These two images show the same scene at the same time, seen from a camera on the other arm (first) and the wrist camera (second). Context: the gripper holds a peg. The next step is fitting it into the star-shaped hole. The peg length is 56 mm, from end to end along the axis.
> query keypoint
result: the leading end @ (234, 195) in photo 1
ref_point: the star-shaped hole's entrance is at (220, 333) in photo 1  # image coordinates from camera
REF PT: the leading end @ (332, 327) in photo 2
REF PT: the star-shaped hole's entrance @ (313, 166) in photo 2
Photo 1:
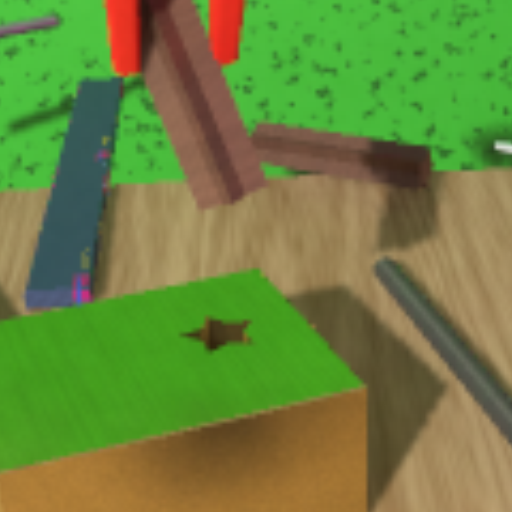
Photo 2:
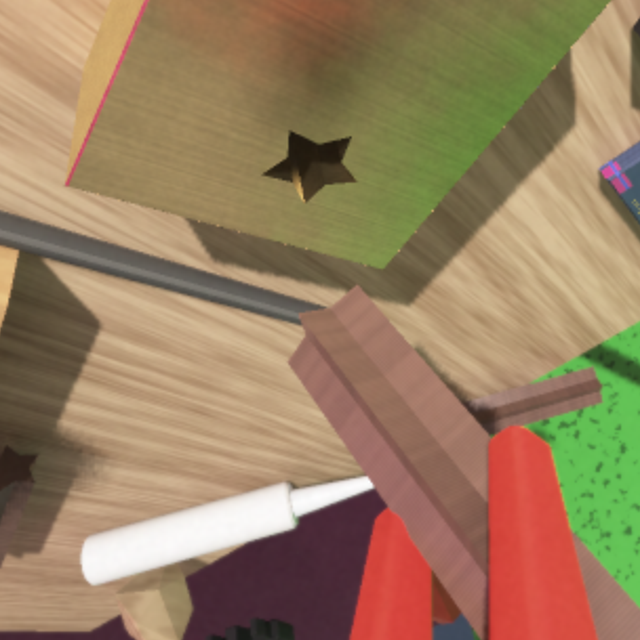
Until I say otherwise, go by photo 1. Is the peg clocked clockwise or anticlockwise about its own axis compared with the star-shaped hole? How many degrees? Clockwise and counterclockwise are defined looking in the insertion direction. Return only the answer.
anticlockwise, 15°
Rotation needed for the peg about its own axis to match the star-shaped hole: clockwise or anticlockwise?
clockwise
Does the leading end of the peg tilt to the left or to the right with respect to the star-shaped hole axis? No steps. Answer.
right
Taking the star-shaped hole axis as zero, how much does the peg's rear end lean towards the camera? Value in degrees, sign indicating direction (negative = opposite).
-11
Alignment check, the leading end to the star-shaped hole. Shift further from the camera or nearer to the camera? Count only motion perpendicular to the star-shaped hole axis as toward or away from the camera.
nearer
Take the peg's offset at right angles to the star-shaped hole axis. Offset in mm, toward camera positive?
-3 mm
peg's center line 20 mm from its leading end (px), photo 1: (191, 90)
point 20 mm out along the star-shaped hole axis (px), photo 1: (214, 233)
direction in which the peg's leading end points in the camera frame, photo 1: [0.37, 0.88, 0.31]
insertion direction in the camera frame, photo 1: [0.04, 0.87, 0.49]
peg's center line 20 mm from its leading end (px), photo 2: (425, 445)
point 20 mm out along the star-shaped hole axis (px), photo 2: (334, 268)
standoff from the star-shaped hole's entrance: 26 mm
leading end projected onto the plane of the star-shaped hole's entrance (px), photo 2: (306, 190)
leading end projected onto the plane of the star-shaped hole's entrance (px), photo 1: (241, 325)
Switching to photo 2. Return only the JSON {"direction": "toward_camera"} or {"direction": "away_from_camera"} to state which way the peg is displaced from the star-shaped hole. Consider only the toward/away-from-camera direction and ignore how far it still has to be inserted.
{"direction": "away_from_camera"}
